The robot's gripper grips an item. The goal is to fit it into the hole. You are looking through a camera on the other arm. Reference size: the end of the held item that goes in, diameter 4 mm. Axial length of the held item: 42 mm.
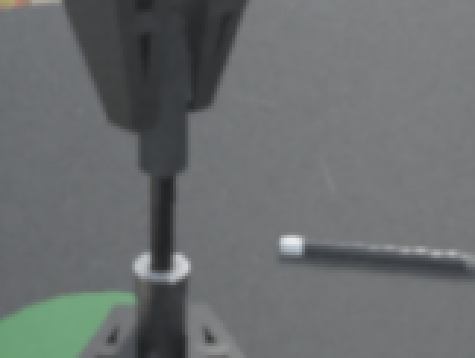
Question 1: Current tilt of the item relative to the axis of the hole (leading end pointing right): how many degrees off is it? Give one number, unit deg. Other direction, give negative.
-0.2
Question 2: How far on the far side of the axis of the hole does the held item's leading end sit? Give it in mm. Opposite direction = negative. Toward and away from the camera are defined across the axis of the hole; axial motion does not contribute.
-0.1
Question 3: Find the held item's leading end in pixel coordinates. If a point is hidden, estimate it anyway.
[161, 266]
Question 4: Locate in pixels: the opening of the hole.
[161, 266]
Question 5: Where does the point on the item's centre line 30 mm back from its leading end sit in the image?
[162, 91]
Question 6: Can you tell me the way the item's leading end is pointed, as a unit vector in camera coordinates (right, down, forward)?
[0.00, 0.84, 0.54]
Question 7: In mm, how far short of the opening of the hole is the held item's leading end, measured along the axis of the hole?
0.2 mm
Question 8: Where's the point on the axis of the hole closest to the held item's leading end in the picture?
[161, 265]
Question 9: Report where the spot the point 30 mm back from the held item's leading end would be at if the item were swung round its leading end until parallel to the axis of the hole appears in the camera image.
[161, 91]
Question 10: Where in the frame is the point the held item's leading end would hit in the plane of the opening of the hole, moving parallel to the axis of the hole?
[161, 266]
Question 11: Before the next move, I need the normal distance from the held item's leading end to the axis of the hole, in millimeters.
0.2 mm
